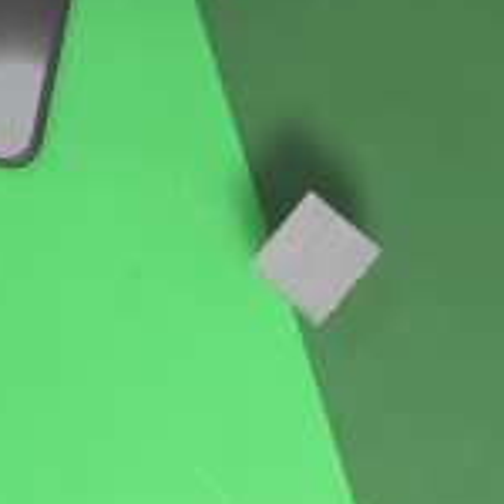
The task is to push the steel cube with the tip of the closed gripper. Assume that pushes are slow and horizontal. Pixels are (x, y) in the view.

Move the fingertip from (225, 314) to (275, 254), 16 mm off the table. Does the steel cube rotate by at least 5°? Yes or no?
Yes
